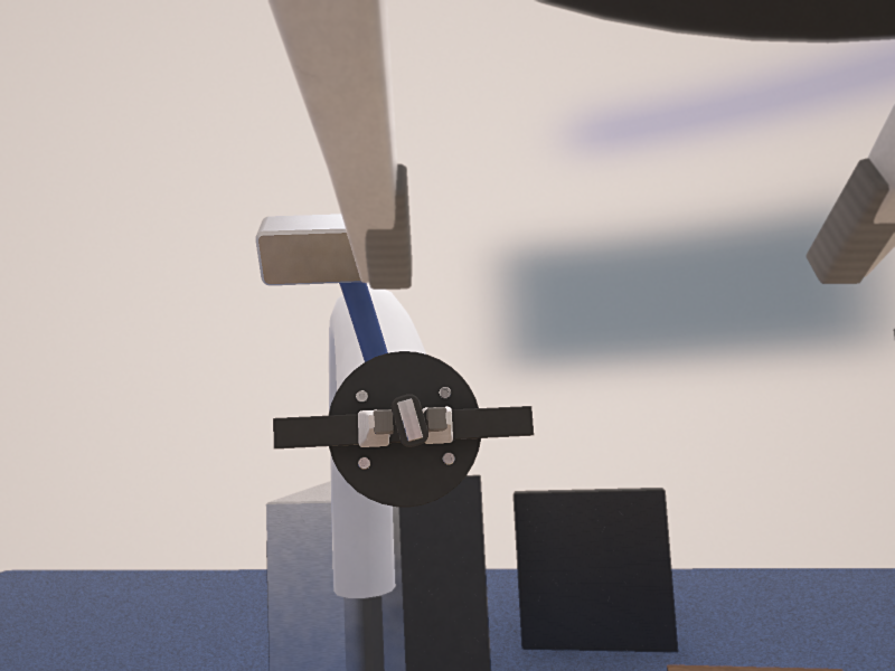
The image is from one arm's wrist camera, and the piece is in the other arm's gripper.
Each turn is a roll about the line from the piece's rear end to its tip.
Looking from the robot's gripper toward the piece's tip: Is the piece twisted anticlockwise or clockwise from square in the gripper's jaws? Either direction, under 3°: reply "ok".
Clockwise
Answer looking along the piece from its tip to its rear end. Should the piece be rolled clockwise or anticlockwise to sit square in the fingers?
Clockwise
